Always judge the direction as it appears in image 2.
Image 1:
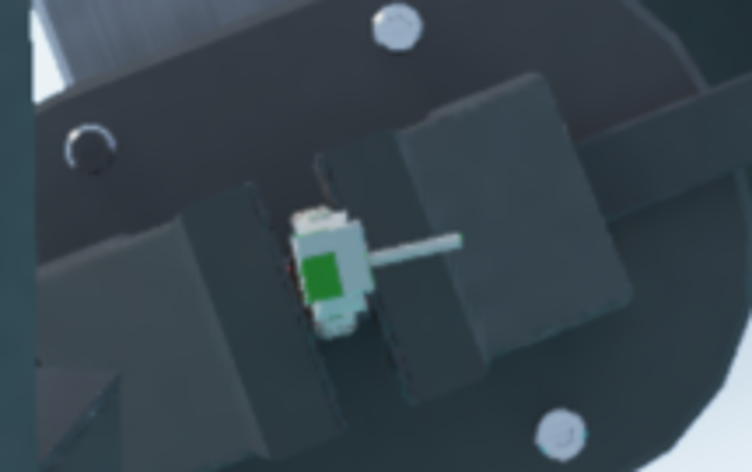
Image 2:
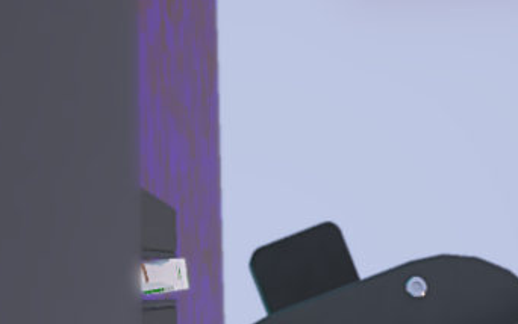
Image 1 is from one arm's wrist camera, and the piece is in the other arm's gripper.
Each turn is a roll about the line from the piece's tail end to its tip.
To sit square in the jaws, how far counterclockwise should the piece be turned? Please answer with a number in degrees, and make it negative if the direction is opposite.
-9
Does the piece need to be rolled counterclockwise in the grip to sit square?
no
